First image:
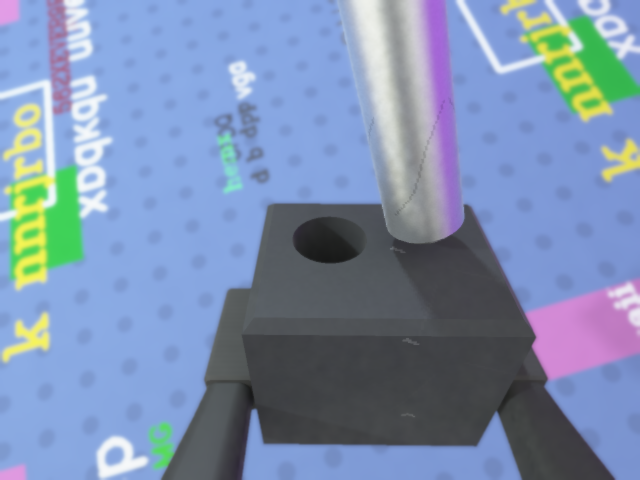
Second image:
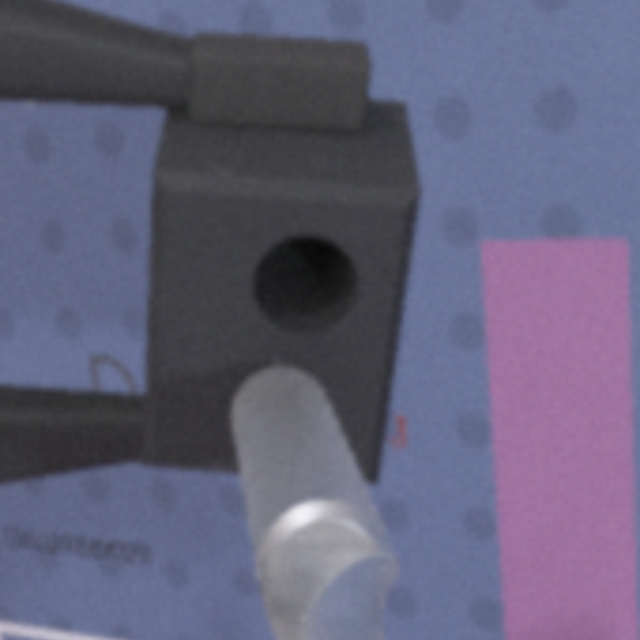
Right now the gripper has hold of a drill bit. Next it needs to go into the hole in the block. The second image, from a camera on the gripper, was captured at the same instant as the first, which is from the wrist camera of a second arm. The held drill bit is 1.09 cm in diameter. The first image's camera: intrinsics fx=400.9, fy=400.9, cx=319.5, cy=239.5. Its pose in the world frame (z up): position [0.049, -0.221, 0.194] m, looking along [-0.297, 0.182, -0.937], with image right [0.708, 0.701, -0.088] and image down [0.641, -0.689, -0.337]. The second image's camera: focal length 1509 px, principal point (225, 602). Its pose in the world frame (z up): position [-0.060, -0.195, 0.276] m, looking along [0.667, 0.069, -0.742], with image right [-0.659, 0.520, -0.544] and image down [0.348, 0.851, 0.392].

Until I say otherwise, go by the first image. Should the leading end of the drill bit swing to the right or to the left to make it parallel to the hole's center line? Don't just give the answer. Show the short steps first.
Leading end at (425, 225)
20 mm back along its center line: (404, 88)
If it were straight, that would be at (454, 85)
The difference has a component of 48.8 px to the left
At about 8.83 px/mm, that's 48.8 / 8.83 = 5.5 mm
Its rear end leans asin(5.5 / 20) = 16° that way, so its leading end points to the right
Answer: Left

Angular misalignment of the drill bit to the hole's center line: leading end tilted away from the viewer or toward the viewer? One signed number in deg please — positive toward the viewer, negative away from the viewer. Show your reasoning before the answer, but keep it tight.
If it were straight, the drill bit would be seen about 54° from end-on
It's seen about 54° from end-on
Its rear end leans 54 - 54 = 0°
Answer: 0

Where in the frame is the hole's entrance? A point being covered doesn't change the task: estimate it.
(329, 238)

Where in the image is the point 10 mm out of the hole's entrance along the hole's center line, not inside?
(330, 182)

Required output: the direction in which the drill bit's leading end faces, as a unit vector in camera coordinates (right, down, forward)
[0.27, 0.78, 0.56]

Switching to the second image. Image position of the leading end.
(280, 413)

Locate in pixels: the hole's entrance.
(305, 285)

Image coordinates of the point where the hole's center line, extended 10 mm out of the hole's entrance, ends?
(305, 325)

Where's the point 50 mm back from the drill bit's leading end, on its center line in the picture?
(322, 554)

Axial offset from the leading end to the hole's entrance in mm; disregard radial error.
3.8 mm

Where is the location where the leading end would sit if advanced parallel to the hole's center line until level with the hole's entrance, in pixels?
(280, 397)

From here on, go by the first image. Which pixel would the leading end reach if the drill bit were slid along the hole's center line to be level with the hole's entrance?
(421, 245)

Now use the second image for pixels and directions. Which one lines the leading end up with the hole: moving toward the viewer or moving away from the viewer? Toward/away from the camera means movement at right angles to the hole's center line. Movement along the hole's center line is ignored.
Toward

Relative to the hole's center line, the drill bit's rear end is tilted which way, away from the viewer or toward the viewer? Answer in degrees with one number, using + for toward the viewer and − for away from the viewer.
+15

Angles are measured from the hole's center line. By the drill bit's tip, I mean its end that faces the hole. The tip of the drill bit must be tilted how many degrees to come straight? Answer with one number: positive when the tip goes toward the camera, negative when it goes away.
+15°

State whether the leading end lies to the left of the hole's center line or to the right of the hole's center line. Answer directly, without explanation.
Left

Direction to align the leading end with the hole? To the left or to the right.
Right
